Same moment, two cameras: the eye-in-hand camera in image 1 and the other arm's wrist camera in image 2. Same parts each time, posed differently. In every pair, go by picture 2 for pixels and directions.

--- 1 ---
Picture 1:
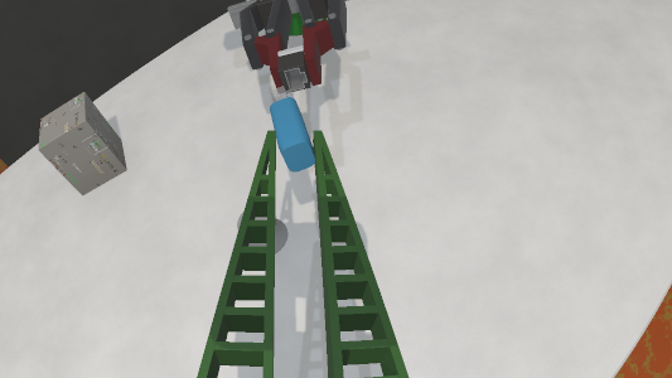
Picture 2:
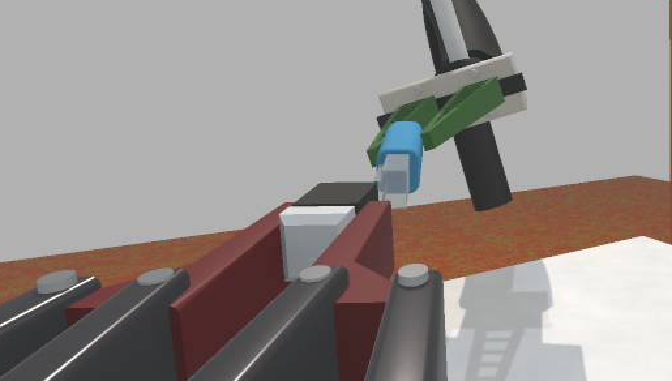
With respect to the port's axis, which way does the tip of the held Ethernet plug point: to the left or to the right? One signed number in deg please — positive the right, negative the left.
9
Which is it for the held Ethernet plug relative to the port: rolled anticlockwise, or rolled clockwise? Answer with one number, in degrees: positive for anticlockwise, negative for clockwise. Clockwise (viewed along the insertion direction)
4
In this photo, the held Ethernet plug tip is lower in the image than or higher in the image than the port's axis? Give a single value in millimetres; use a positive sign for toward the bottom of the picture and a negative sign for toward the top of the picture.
-0.4

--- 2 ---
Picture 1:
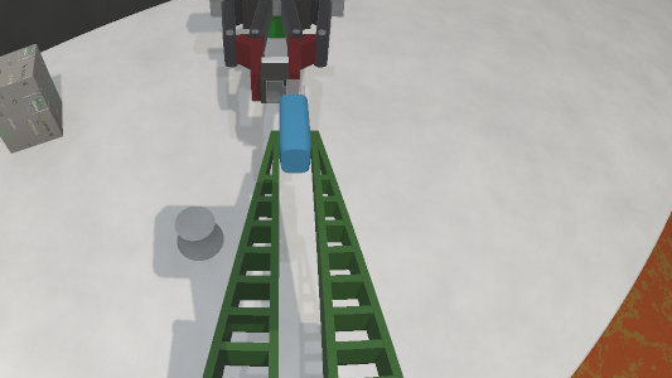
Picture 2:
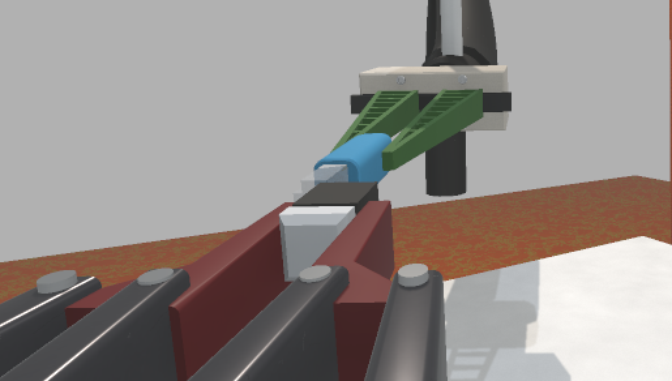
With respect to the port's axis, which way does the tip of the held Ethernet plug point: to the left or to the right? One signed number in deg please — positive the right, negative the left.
0
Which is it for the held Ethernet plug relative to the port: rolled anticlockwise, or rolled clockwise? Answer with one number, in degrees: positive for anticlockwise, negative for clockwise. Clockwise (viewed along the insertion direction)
0
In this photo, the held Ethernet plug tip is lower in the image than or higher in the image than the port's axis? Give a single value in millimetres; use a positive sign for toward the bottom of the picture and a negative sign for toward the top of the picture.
-1.9

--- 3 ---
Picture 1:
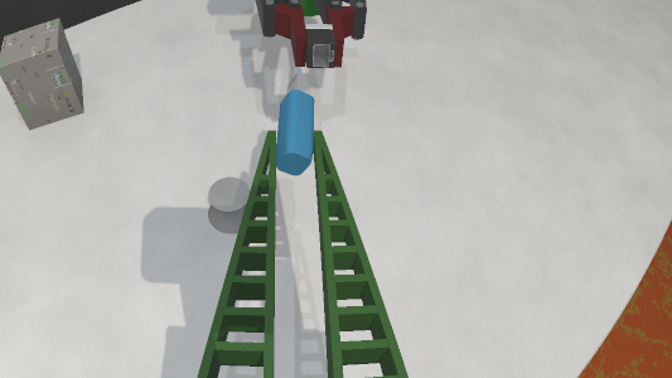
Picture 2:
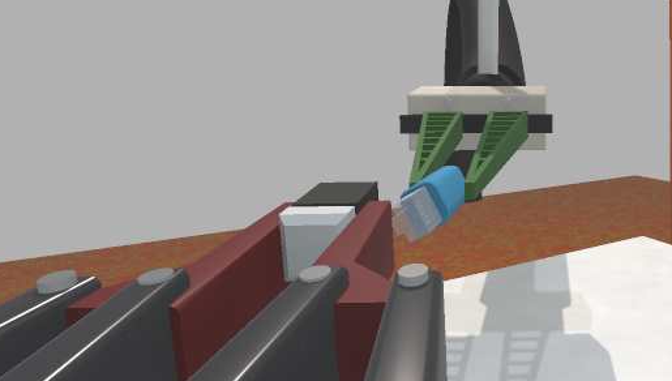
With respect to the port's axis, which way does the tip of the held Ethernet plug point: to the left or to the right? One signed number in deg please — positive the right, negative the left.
-4
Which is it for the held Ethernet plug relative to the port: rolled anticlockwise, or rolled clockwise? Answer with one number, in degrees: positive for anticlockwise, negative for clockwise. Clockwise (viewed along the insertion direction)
-27
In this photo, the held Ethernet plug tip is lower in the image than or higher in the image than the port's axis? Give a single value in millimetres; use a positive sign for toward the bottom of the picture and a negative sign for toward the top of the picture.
7.6

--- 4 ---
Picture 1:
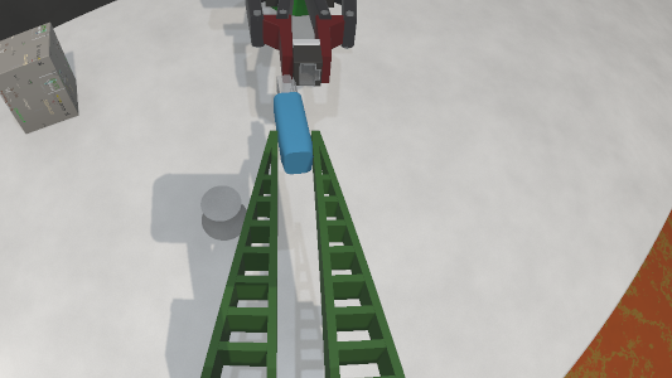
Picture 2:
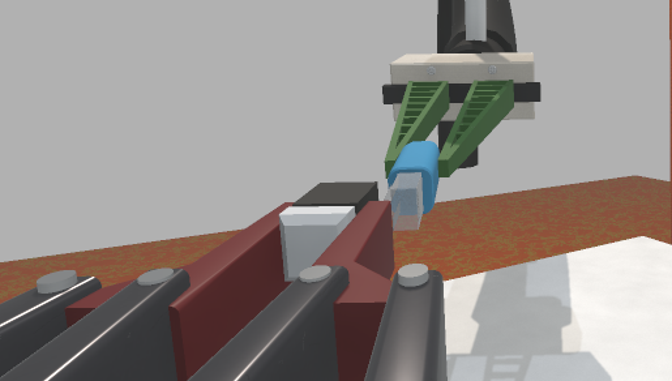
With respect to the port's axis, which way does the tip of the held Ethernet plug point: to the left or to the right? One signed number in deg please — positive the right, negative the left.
6
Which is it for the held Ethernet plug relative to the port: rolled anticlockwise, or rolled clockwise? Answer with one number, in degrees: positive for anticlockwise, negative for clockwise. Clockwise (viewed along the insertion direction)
0
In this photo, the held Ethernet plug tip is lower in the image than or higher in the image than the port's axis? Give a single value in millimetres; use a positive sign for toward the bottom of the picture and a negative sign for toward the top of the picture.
2.0
